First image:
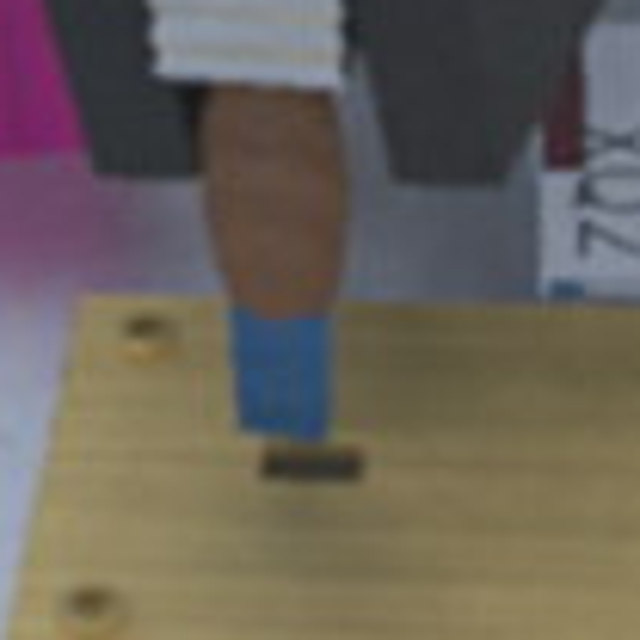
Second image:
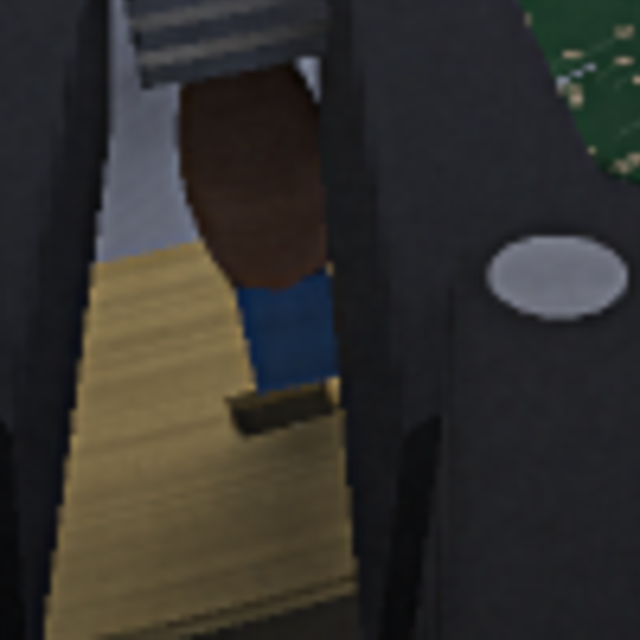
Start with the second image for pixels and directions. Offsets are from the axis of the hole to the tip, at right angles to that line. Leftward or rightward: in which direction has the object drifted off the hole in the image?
Rightward
